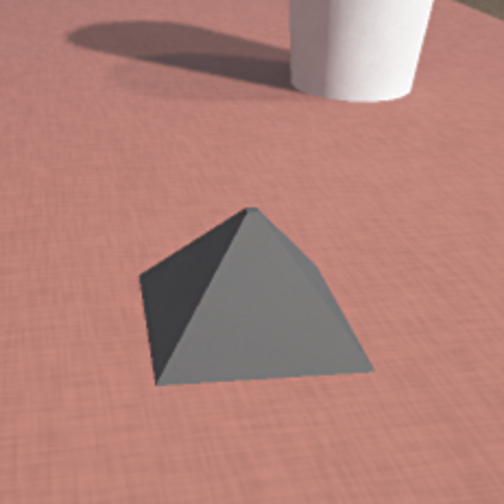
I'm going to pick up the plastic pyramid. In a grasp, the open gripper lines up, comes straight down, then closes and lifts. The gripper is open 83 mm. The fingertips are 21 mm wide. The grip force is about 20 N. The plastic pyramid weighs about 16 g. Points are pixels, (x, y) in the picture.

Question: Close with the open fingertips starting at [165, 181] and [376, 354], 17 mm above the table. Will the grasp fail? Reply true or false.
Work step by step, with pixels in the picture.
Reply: Way in: clear.
The fingers overlap it by 10 mm from their tips.
They meet a corner or a slope.
That's too steep for friction to hold.
Answer: true
